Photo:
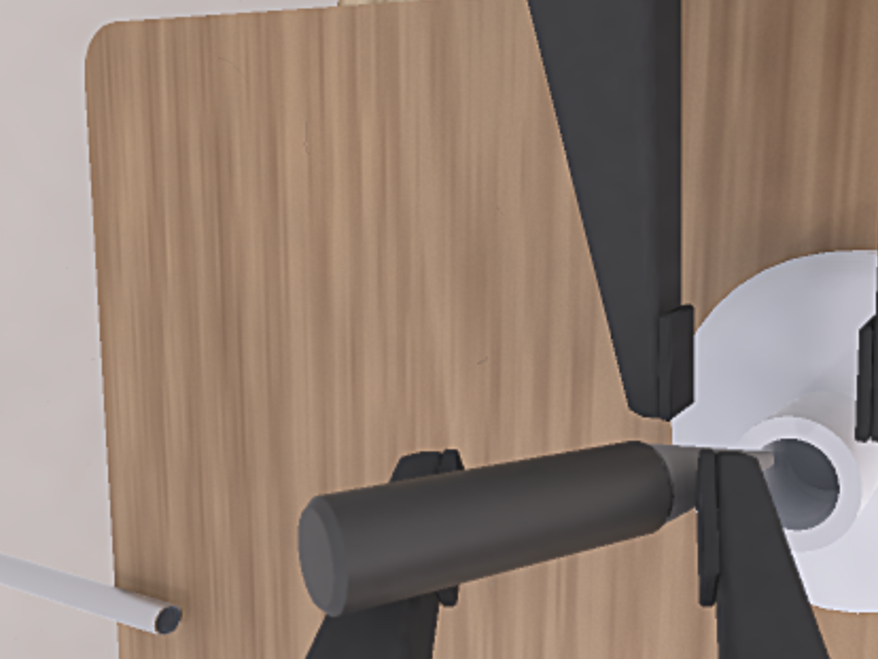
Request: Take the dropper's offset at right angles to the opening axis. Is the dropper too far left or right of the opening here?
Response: left

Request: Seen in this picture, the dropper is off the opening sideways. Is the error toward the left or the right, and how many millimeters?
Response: Toward the left, 2.1 mm

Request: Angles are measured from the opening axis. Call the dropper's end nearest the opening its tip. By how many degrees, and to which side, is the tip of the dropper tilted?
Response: 27° to the right

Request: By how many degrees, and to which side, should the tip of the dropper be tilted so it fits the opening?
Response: 27° to the left

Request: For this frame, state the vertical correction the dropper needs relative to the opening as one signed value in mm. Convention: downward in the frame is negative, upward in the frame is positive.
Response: -5.3 mm
